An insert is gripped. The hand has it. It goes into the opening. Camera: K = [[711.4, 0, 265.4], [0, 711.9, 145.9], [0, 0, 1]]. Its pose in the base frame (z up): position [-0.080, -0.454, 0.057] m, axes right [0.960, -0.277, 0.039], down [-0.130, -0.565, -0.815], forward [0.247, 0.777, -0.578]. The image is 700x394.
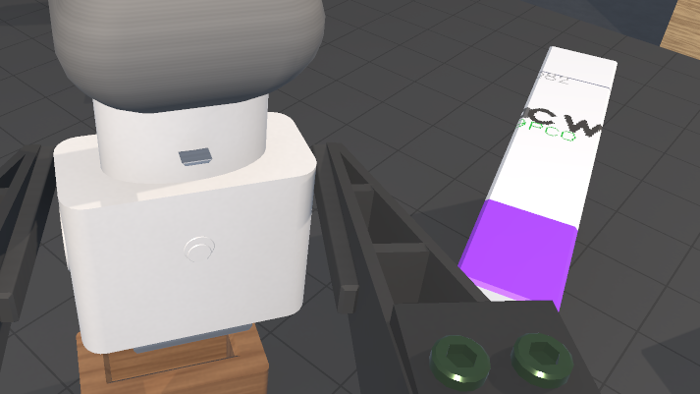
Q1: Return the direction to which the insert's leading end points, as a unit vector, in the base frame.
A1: [0.00, 0.00, -1.00]
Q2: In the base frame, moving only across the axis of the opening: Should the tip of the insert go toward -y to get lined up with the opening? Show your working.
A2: Move to the right ≈ -3.9 mm, along [0.99, -0.15, 0.00]
Move away from the viewer ≈ 0.1 mm, along [0.15, 0.99, 0.00]
y: -3.9 × -0.15 + 0.1 × 0.99 = 0.7 mm
Answer: No
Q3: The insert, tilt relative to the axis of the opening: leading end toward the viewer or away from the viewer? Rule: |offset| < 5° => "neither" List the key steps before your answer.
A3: If it were straight, the insert would be seen about 40° from end-on
It's seen about 40° from end-on
Its upper end leans 40 - 40 = 0°
Answer: neither
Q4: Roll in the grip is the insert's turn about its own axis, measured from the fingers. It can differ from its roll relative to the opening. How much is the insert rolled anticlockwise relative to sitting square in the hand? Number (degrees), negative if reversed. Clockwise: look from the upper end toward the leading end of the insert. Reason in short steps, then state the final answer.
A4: Across its leading end, its midline runs from x=135, y=342 to x=245, y=319
Square in the fingers, that would run from x=134, y=332 to x=247, y=329
So it's rolled about 13° anticlockwise
Answer: +13
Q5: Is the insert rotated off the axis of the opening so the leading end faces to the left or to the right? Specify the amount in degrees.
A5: 0°
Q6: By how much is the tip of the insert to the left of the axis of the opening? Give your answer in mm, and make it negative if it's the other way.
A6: -3.9
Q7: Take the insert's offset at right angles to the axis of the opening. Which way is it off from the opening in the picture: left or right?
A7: Right
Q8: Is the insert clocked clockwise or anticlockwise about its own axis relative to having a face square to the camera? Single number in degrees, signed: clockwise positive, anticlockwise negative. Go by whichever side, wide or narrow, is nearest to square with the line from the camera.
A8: -10
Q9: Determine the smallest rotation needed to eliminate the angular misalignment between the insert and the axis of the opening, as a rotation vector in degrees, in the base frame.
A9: [0, 0, 0]
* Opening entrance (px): x=171, y=350
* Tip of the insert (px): x=191, y=330
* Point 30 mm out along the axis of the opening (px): x=164, y=232
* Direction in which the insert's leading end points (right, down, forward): [-0.04, 0.81, 0.58]
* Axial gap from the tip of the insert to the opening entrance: 5.4 mm
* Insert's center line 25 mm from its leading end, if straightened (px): x=187, y=229
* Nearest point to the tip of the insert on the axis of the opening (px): x=170, y=331
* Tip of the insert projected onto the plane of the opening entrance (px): x=191, y=349
